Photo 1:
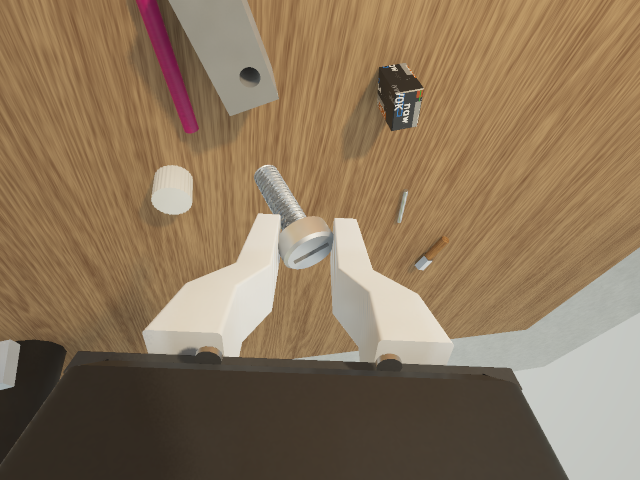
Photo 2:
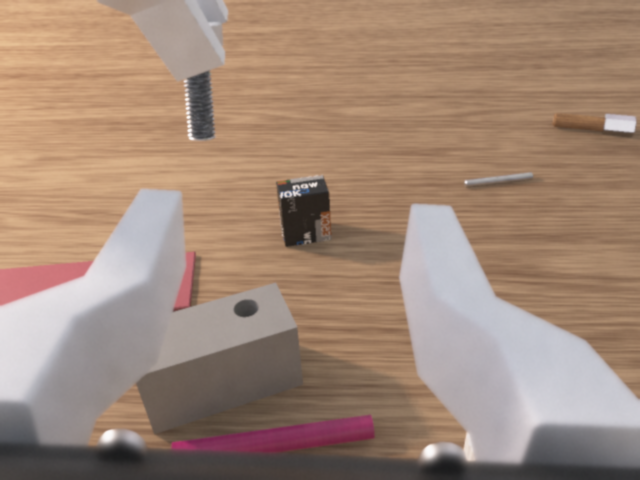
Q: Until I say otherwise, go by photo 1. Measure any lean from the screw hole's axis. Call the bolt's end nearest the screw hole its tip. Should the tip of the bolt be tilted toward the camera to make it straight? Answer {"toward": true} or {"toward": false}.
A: {"toward": false}
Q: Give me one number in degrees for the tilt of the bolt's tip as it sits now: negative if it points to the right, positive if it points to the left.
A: +16°
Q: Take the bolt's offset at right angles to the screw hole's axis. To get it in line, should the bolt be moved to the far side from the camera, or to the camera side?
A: To the far side from the camera, 5.6 mm.
